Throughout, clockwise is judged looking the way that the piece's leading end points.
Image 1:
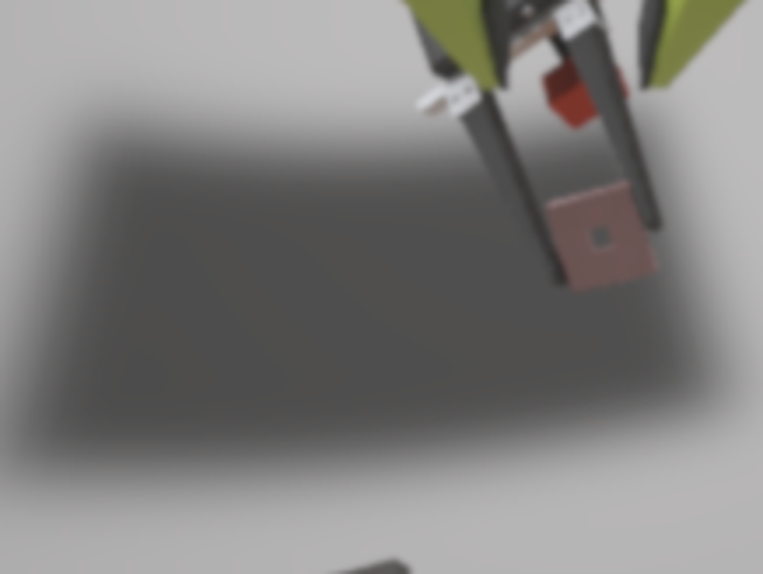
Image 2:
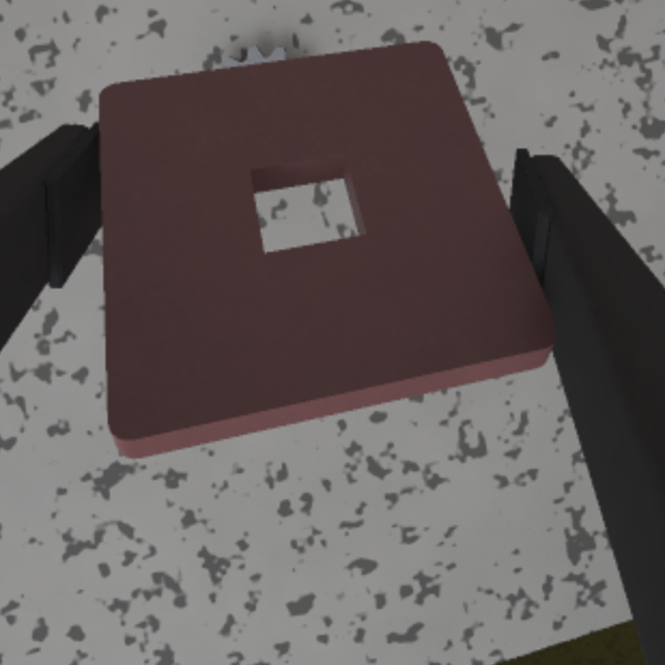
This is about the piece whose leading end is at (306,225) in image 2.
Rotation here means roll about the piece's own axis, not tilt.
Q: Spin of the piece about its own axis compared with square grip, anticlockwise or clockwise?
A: Anticlockwise
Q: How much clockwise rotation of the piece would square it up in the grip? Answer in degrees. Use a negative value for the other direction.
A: 16
